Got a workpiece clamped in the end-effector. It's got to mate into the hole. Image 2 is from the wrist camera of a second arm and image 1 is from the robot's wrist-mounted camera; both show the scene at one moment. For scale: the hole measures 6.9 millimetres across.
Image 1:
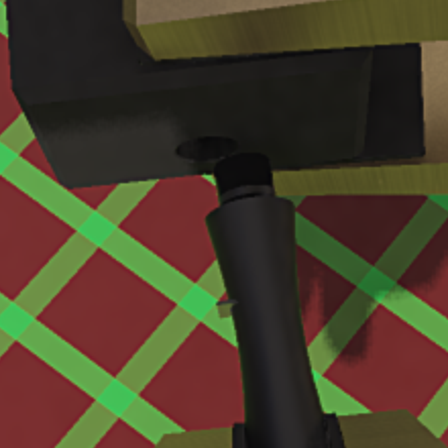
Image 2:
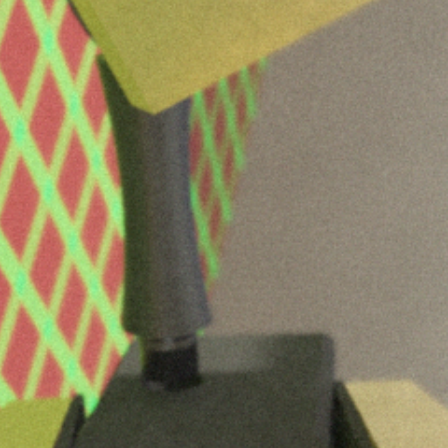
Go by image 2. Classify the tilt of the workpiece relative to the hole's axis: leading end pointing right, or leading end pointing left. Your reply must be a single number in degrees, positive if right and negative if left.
0
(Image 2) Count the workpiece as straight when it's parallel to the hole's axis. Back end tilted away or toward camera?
toward
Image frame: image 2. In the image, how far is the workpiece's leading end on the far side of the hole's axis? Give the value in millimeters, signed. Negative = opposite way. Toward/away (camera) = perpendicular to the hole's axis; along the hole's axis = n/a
-3.6
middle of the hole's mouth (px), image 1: x=207, y=150
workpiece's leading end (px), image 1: x=241, y=163
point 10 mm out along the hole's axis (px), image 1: x=215, y=237
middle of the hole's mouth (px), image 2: x=172, y=380
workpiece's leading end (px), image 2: x=170, y=372
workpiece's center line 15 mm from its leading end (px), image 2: x=159, y=237
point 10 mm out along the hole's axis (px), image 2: x=166, y=292
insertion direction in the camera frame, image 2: [0.07, 0.95, 0.31]
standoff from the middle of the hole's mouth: 2.1 mm
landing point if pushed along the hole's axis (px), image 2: x=171, y=391
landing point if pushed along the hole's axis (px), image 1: x=239, y=145
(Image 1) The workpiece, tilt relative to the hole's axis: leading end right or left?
left
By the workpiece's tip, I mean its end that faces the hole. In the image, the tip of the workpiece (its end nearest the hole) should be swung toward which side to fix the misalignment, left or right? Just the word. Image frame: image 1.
right
